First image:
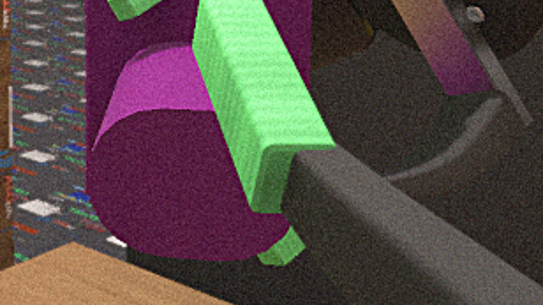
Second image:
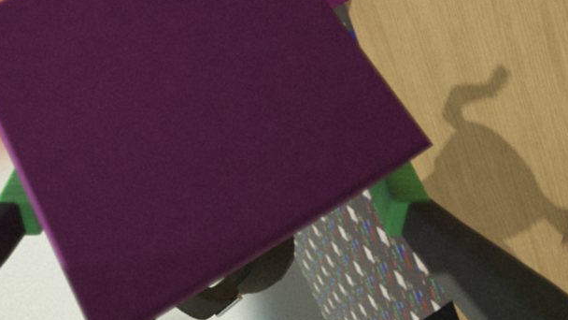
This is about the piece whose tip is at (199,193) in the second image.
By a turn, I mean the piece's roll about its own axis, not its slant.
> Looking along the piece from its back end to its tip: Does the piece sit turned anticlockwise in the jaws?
yes
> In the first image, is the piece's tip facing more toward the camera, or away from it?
toward
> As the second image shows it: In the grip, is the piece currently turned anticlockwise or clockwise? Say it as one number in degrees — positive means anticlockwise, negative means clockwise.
30
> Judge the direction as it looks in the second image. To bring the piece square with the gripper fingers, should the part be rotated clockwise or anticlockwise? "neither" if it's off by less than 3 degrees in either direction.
clockwise
